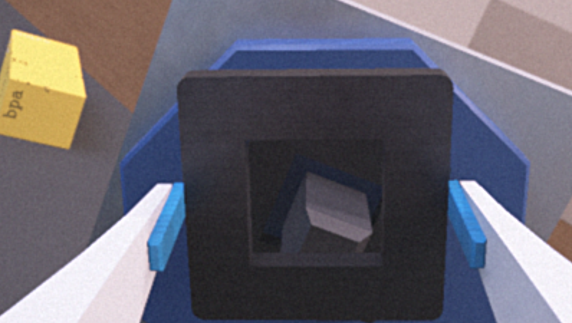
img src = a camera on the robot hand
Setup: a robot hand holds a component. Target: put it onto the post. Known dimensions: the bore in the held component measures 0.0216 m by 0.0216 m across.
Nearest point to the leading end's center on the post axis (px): (327, 294)
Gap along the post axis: 15.1 mm
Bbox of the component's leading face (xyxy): [181, 67, 449, 305]
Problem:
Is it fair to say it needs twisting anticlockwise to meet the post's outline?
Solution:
No
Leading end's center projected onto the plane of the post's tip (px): (315, 161)
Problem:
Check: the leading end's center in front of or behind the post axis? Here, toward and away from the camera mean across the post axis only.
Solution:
In front
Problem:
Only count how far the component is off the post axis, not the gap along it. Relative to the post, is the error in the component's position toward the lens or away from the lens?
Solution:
Toward the lens
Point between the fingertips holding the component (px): (315, 194)
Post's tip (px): (325, 254)
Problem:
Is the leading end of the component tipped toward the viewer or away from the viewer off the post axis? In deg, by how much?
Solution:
0°
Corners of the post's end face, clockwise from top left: (311, 224), (359, 242), (339, 284), (292, 267)
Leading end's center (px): (315, 193)
